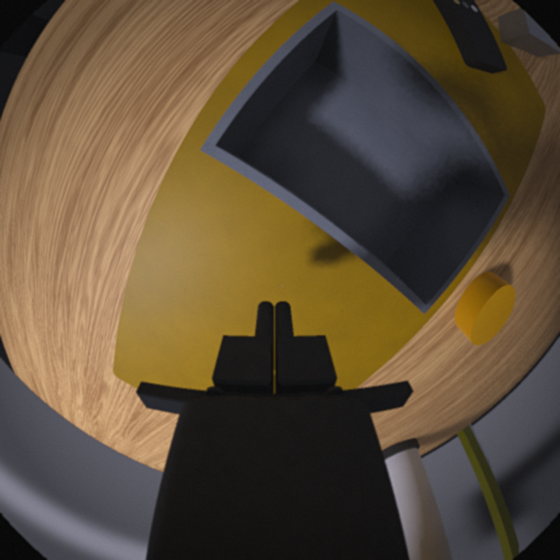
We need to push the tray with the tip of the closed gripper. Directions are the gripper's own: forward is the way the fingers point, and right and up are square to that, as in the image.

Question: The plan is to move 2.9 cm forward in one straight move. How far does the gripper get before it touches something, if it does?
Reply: All the way
